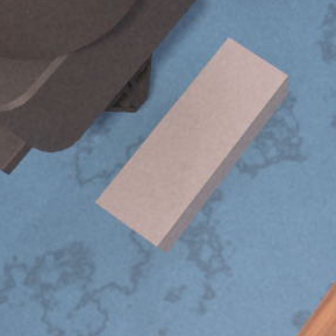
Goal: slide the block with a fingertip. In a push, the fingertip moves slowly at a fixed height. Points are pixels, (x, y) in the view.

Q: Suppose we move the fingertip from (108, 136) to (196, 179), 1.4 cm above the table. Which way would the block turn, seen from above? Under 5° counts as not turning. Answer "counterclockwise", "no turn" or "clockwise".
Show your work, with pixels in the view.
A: In the view, it goes mostly right.
The center of mass is at (198, 144).
The push's line passes below the center of mass.
Pushing right, below the center of mass, turns it counterclockwise.
Answer: counterclockwise
